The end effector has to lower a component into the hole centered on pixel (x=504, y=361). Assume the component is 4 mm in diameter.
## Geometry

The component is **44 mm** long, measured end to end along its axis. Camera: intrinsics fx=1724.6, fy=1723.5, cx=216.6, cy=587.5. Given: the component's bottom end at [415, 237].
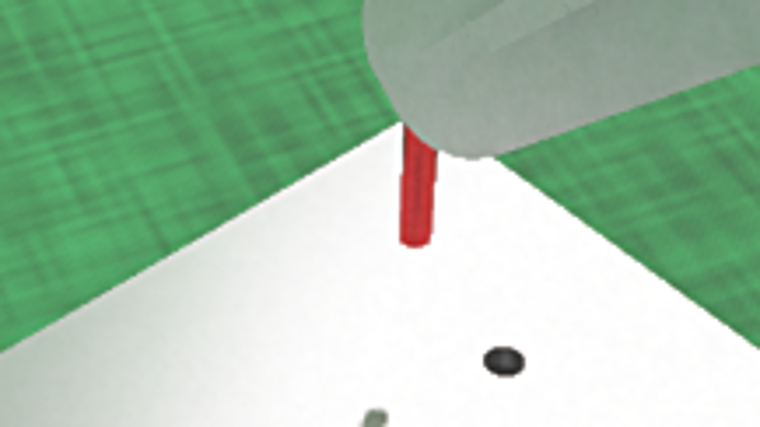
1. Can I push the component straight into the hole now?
No. Tilt the component's rear end 2 degrees toward the camera, pivoting on its tip. Shift the component 11.7 mm right and 2.2 mm toward the camera. Then push it straight in.
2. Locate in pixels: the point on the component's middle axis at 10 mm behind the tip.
[419, 164]
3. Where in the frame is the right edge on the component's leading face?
[433, 238]
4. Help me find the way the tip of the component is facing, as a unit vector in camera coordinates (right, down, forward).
[0.05, 0.62, 0.78]
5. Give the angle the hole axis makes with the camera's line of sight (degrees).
44 degrees
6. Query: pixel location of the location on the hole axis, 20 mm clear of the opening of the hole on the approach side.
[523, 233]
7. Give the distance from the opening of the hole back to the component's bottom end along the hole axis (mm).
16.0 mm
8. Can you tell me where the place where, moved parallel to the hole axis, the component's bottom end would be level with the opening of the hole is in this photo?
[406, 338]
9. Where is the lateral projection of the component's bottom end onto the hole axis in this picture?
[519, 261]
